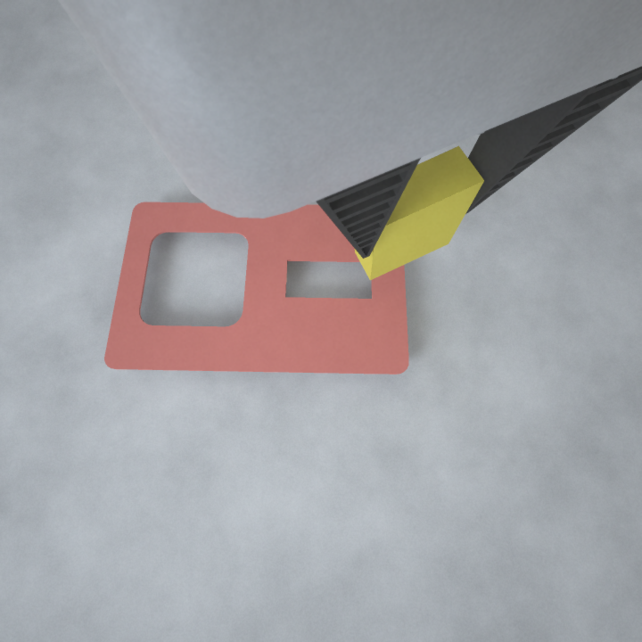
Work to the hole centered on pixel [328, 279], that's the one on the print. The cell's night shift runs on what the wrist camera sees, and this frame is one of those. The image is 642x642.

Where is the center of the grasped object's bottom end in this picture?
x=401, y=248
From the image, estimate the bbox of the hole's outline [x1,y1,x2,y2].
[285, 260, 372, 298]
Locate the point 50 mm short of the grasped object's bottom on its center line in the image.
x=416, y=193
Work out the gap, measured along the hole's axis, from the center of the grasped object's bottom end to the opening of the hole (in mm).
27.7 mm
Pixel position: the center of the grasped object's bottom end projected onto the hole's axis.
x=329, y=261
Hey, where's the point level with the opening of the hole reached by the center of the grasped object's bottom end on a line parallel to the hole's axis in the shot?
x=391, y=267
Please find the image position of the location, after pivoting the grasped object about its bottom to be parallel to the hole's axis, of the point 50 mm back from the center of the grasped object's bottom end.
x=427, y=194
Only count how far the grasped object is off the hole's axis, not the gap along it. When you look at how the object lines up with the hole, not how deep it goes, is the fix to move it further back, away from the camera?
No
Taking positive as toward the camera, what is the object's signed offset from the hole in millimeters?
-18.7 mm
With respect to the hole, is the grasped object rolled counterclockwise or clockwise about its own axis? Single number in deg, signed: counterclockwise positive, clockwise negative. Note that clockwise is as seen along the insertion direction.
26
